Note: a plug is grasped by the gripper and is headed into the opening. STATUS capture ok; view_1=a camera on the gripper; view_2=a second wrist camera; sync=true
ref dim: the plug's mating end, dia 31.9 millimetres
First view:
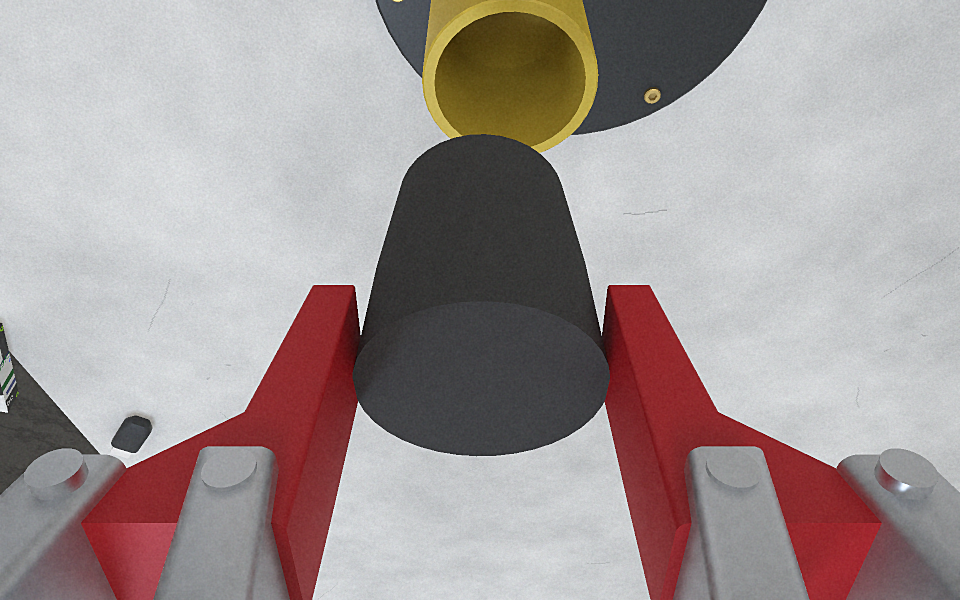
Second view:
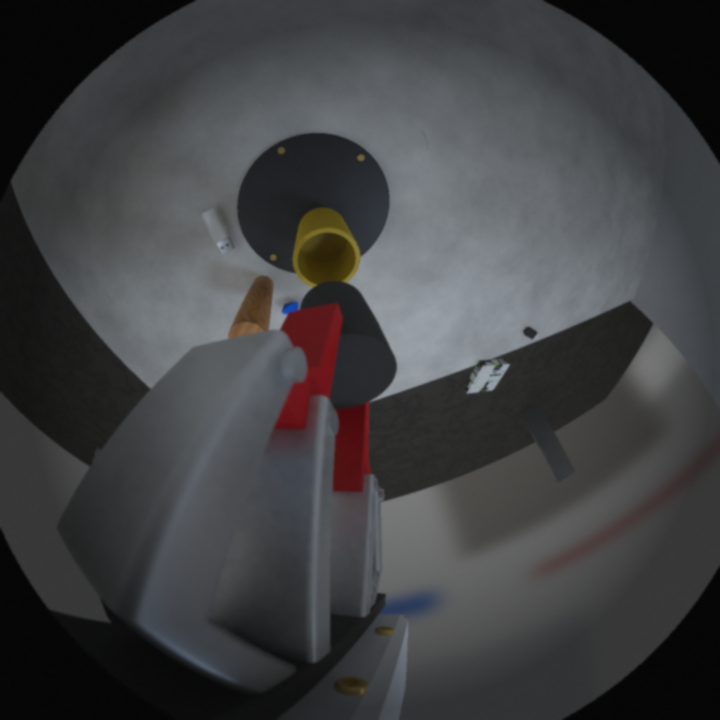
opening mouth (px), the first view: (509, 86)
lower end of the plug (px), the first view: (481, 204)
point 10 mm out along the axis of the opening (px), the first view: (511, 111)
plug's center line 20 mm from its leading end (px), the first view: (481, 288)
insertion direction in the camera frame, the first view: [0.00, -0.72, 0.69]
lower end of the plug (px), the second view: (332, 310)
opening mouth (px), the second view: (326, 260)
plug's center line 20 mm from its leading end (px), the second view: (337, 339)
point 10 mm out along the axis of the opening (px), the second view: (327, 266)
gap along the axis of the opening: 43 mm
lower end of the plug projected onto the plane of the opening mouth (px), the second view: (326, 270)
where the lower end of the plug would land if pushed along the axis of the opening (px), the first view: (481, 78)
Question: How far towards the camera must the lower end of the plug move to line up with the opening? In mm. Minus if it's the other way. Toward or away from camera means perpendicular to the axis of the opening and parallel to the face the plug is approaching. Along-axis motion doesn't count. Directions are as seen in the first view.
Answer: -2
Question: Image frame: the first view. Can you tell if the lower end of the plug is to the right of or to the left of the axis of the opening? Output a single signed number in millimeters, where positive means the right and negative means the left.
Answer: -6
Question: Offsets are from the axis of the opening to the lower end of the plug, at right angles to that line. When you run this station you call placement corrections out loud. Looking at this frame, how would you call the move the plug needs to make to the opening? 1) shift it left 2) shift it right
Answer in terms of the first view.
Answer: 2
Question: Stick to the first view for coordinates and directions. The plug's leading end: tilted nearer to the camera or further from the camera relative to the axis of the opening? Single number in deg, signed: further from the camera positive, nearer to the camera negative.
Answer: 0
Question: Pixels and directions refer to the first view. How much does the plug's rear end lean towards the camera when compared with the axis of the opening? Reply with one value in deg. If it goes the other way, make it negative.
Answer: 0
